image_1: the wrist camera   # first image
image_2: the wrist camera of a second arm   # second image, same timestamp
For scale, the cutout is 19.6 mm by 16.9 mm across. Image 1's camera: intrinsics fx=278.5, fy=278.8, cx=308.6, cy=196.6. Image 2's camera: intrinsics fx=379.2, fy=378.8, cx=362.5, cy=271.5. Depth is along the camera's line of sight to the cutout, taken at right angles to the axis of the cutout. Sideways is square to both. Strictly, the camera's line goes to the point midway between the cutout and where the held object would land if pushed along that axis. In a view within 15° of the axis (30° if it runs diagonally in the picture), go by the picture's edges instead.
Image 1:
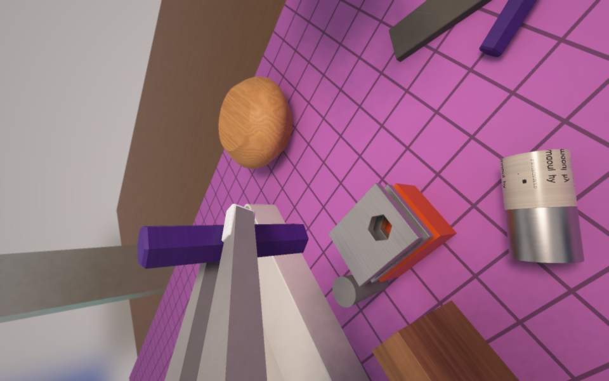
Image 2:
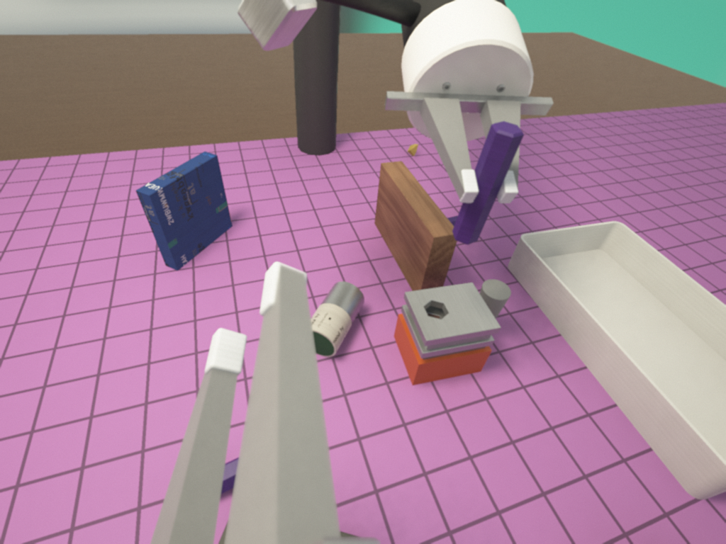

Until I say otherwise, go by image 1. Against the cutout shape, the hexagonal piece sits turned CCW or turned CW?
CW
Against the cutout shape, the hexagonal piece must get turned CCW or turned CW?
CCW
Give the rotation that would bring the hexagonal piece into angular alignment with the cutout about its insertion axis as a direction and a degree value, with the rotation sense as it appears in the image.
anticlockwise 10 deg
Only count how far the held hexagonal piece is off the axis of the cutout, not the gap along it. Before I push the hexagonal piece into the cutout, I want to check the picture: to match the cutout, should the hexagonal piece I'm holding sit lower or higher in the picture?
higher
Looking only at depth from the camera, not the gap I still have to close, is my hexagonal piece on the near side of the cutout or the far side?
It's on the far side.
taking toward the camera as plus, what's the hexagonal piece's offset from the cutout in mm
-3.5 mm
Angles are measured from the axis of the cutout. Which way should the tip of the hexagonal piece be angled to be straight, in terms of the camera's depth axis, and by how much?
Away from the camera, 3°
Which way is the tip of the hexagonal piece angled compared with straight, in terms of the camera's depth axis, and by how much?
Toward the camera, 3°
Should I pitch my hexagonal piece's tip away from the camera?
Yes.
